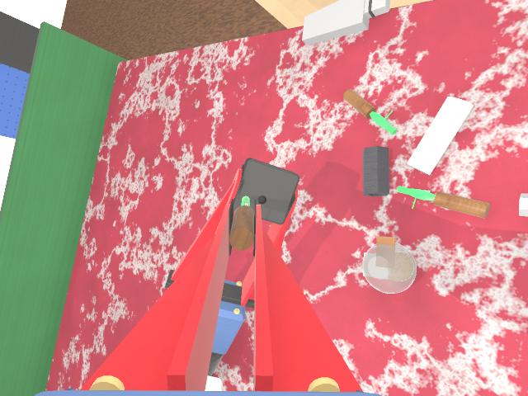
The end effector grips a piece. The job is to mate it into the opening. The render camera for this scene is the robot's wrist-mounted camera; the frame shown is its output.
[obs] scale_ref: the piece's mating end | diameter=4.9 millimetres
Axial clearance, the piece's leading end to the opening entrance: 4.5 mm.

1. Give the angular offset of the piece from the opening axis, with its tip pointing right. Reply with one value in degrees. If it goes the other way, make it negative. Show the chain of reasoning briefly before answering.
Tip at (245, 199)
50 mm back along its center line: (242, 229)
If it were straight, that would be at (256, 218)
The difference has a component of 13.6 px left
At about 2.12 px/mm, that's 13.6 / 2.12 = 6.4 mm
Its back end leans asin(6.4 / 50) = 7° that way, so its tip points right
So: +7
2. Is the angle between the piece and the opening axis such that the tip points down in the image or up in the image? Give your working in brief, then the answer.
Tip at (245, 199)
50 mm back along its center line: (242, 229)
If it were straight, that would be at (256, 218)
The difference has a component of 11.2 px down in the image
At about 2.07 px/mm, that's 11.2 / 2.07 = 5.4 mm
Its back end leans asin(5.4 / 50) = 6° that way, so its tip points up in the image
So: Up
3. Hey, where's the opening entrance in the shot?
(262, 199)
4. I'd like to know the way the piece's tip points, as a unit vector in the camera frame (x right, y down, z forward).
[-0.02, -0.28, 0.96]
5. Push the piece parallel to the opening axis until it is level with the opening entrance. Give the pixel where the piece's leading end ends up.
(245, 198)
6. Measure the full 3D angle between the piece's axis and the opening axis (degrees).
10°
